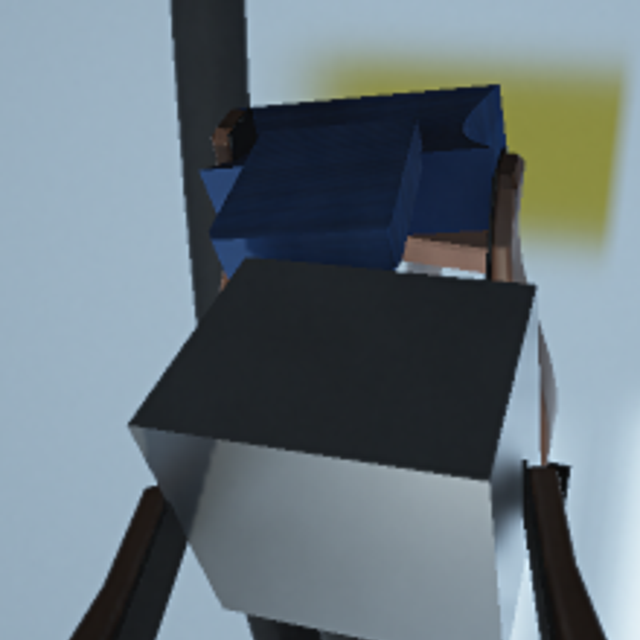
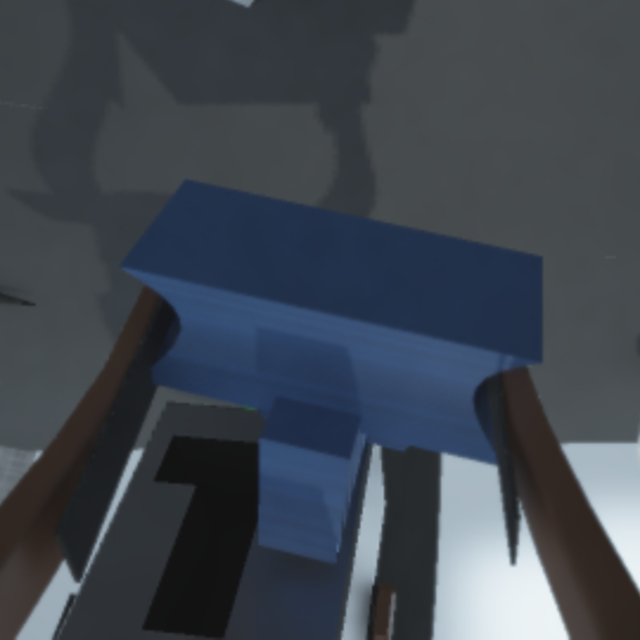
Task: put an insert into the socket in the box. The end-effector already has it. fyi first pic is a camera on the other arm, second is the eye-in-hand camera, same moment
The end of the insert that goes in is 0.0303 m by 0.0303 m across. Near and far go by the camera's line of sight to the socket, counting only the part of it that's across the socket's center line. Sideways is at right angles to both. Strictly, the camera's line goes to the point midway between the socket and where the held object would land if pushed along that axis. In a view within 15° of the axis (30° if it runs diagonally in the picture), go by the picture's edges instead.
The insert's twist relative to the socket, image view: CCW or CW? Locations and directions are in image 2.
CW

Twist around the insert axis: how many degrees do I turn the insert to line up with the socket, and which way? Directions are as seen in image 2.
4°, counterclockwise

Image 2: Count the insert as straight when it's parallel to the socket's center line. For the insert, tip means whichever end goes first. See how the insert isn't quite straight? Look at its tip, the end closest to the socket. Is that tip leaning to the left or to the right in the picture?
Left

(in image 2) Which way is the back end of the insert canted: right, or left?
It's canted right.

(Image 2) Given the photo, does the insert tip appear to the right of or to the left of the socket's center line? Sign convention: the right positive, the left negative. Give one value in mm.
19.9

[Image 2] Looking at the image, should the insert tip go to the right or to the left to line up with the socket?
Left

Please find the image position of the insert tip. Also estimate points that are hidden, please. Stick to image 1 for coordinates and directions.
(320, 302)

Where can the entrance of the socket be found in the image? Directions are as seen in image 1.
(418, 372)

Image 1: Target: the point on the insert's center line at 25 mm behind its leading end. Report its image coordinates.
(348, 214)

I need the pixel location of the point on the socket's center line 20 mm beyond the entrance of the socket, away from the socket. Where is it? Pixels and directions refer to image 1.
(447, 294)

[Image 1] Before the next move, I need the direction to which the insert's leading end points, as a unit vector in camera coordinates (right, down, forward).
[-0.09, 0.64, -0.76]

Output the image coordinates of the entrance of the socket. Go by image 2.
(218, 527)

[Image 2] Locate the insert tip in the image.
(322, 466)

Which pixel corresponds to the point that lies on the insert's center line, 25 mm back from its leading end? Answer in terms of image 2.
(331, 385)

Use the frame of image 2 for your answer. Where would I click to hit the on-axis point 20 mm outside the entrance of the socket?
(196, 465)

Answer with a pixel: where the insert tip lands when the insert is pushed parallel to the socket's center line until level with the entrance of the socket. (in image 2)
(324, 478)

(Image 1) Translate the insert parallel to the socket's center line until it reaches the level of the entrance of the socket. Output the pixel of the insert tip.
(311, 319)
